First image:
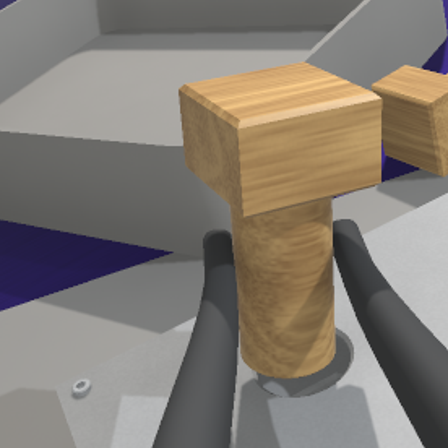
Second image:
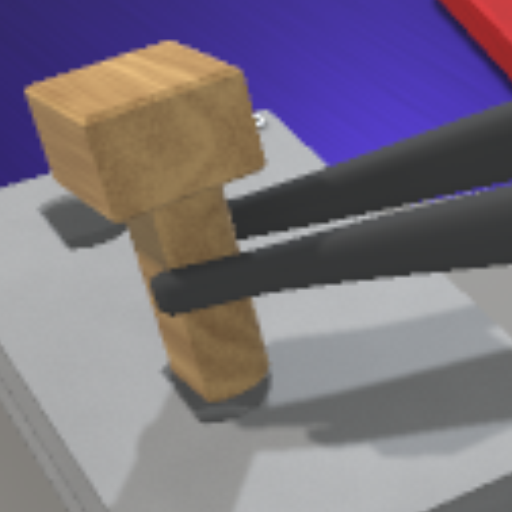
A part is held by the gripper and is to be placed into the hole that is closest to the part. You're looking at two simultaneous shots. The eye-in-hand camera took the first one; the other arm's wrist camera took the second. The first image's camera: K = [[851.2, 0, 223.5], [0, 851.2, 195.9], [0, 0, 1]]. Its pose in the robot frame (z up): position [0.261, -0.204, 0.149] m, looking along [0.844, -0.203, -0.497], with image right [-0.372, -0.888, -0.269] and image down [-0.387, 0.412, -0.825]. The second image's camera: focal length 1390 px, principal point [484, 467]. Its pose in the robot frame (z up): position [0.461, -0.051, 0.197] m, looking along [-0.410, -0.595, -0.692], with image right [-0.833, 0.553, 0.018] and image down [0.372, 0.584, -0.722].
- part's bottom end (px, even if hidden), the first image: [287, 352]
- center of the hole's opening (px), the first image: [302, 358]
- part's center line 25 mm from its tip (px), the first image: [282, 244]
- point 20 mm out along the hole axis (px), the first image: [279, 284]
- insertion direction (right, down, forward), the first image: [0.27, 0.83, 0.50]
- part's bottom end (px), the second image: [218, 377]
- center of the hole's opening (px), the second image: [213, 384]
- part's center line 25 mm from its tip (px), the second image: [181, 253]
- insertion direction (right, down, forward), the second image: [-0.02, 0.72, 0.69]
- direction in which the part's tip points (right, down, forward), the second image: [0.14, 0.82, 0.55]
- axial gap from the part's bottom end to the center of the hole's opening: 3.4 mm
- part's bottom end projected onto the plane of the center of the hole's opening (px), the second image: [220, 391]
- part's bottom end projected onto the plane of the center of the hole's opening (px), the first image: [291, 364]
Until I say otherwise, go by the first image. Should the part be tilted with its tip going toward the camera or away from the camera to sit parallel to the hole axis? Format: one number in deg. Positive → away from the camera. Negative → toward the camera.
5.9
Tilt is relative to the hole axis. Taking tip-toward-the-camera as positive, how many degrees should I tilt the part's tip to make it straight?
-5.9 degrees
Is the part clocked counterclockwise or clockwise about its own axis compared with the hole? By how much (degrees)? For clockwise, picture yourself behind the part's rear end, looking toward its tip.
counterclockwise, 1.9 deg
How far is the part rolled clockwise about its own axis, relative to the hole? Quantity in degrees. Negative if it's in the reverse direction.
-1.9
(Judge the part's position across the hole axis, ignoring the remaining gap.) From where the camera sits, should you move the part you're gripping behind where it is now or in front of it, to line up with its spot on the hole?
Behind
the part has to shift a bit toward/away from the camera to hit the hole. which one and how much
away, 0.8 mm
